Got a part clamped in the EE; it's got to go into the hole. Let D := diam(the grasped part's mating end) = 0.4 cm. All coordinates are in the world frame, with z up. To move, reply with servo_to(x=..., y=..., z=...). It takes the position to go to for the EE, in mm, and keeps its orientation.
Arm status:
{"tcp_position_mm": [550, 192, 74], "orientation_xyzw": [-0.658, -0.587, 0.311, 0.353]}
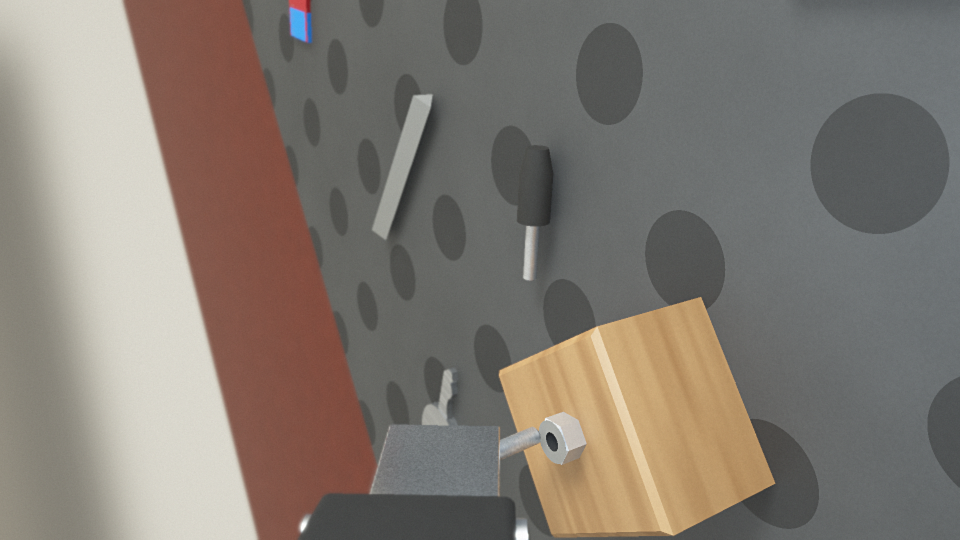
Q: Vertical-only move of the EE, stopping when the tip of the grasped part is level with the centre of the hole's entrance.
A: servo_to(x=550, y=192, z=74)
